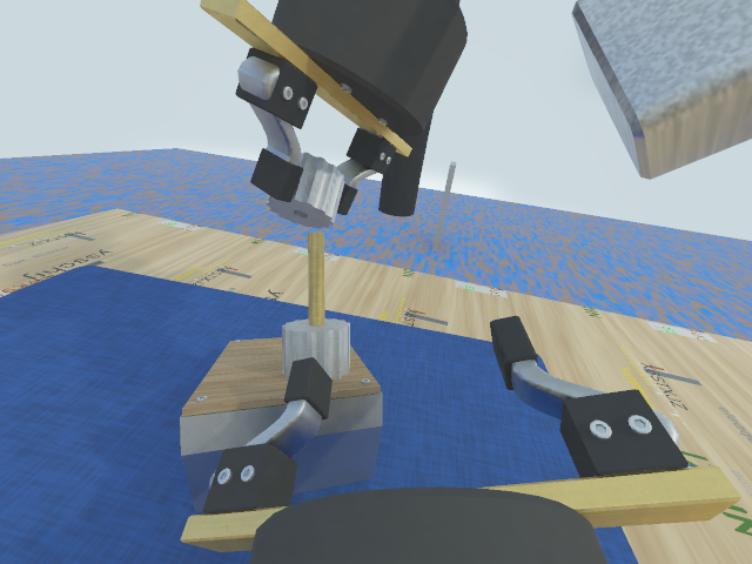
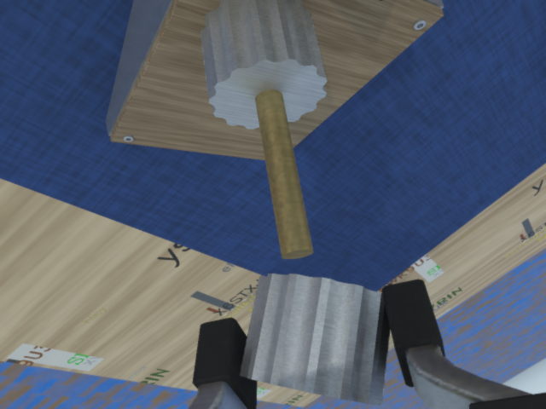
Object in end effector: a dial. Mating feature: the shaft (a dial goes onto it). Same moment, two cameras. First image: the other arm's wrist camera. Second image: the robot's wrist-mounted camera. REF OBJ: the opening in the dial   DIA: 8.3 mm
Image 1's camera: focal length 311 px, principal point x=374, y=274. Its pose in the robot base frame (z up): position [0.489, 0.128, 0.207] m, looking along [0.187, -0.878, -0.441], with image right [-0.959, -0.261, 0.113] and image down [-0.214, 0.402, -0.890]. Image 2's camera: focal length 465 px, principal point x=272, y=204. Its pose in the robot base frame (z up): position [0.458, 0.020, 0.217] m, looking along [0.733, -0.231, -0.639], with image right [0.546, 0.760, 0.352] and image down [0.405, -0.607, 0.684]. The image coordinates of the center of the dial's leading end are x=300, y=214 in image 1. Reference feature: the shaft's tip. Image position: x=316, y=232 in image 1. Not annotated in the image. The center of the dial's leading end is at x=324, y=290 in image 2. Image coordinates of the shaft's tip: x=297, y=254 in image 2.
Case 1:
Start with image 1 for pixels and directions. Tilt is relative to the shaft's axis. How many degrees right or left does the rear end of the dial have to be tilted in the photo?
15° left.
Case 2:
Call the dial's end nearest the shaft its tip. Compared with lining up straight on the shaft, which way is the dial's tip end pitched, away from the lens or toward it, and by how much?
Toward the lens, 13°
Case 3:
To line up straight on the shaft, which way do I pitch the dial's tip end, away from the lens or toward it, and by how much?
Away from the lens, 13°
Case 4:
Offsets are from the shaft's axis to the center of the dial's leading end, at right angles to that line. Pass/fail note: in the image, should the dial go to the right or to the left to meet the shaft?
To the right
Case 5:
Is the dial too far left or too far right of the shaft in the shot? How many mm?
Left, 8 mm
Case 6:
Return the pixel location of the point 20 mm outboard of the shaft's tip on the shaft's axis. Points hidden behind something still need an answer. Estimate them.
x=315, y=192
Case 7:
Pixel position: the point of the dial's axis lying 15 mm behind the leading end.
x=308, y=187
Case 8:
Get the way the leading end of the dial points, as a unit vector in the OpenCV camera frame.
[-0.22, 0.95, -0.22]
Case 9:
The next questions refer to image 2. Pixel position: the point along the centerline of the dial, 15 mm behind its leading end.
x=315, y=351
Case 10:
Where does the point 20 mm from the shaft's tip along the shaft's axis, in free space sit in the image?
x=312, y=336
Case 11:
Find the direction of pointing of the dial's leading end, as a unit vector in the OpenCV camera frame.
[0.19, -0.93, 0.32]
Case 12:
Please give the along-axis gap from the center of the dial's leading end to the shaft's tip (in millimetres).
9 mm
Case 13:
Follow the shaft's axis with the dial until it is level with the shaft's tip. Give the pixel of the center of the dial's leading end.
x=317, y=256
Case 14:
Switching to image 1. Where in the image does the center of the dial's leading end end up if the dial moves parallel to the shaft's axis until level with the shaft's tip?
x=300, y=232
